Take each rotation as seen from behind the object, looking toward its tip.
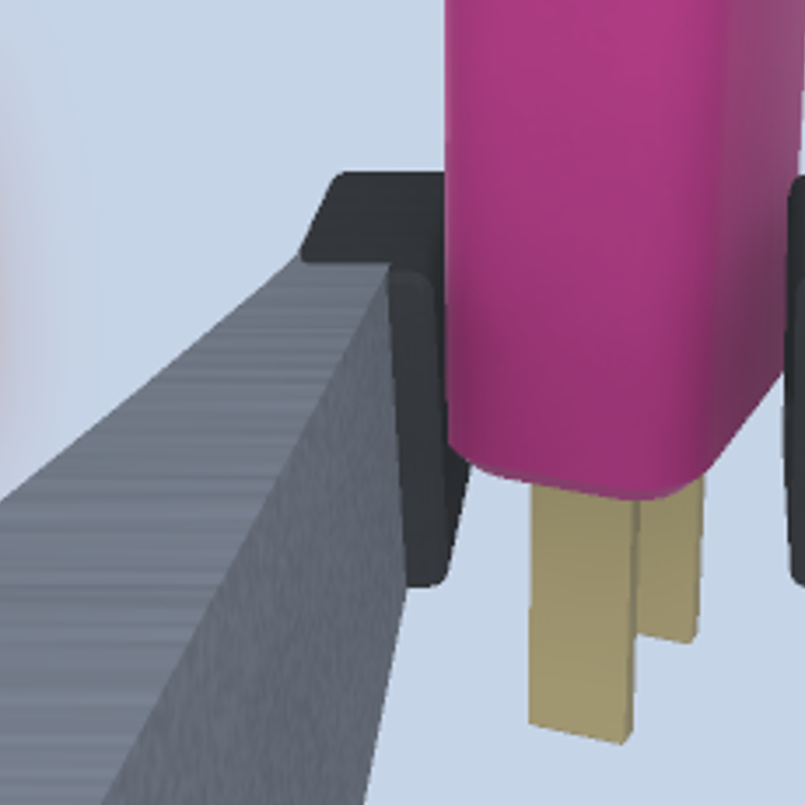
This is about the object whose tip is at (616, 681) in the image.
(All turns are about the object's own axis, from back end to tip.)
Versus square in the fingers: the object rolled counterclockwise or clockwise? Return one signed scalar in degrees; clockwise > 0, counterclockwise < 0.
18
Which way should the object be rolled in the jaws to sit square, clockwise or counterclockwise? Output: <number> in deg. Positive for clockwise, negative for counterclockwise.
-18
